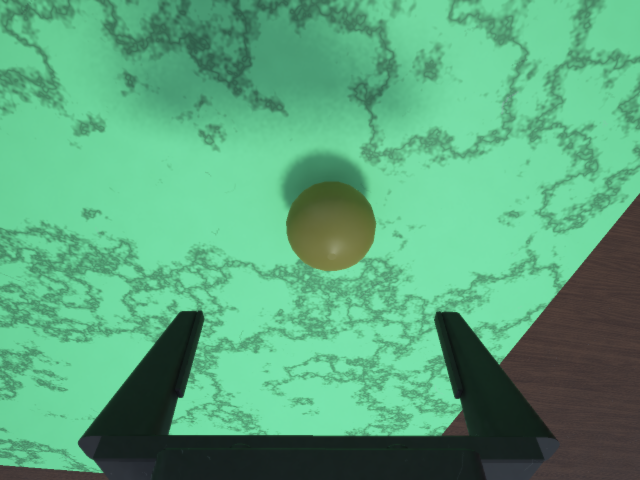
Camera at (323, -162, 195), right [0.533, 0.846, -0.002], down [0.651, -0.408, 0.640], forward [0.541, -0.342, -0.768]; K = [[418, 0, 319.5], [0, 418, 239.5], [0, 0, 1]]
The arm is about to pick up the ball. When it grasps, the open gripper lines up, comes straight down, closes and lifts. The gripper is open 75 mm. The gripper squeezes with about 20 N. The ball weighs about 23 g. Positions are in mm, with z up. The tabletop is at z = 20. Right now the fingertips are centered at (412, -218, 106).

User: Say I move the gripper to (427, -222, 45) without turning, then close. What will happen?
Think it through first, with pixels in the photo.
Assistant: Open fingertips: (247, 230) and (410, 231)
Their height above the table: 25 mm
Way in: clear.
The fingers overlap it by 17 mm from their tips.
Width at the pads: 39 mm
Once gripped, the pads press on it about 10° from head-on.
Weight: about 23 g
Center of mass: (330, 226), 1 mm horizontally from the middle of where it's gripped
The pads can hold that.
Answer: It's held firmly, and lifts cleanly.
